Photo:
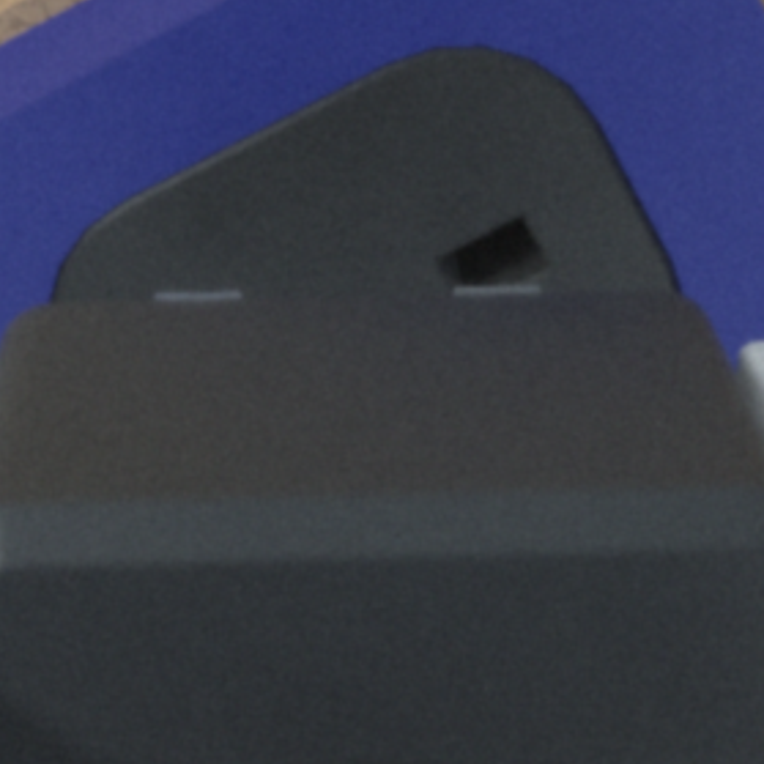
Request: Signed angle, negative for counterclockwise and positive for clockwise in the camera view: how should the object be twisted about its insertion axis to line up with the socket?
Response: -28°
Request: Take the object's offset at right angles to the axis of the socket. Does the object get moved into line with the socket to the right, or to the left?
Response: right
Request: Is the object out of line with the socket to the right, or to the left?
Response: left
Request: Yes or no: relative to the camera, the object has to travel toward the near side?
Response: No
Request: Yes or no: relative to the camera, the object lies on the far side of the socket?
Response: No
